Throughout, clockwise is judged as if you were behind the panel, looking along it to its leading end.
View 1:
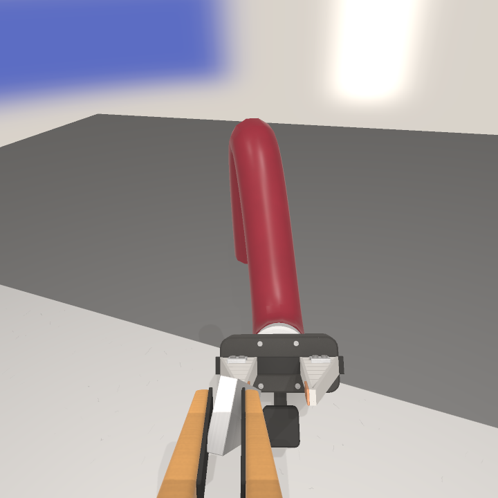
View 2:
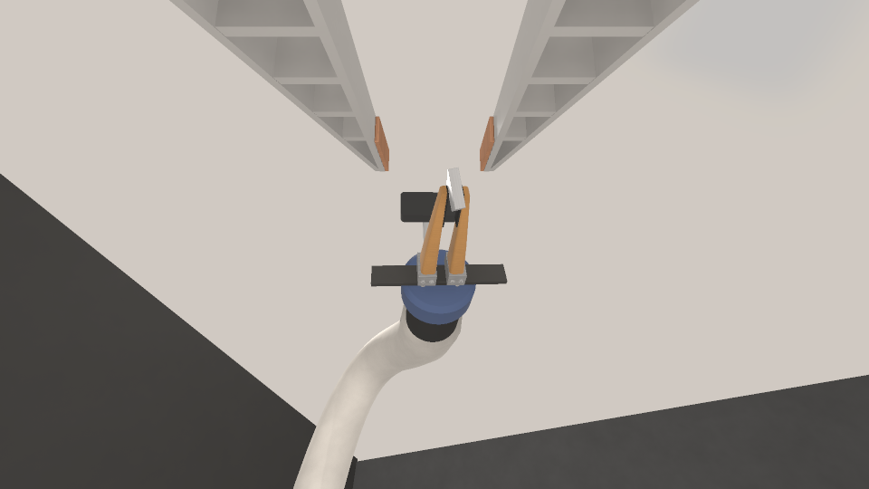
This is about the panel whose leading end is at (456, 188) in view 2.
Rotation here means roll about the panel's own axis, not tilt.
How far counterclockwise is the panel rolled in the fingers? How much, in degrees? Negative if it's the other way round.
-11.0
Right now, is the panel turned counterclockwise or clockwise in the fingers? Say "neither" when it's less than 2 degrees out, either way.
clockwise
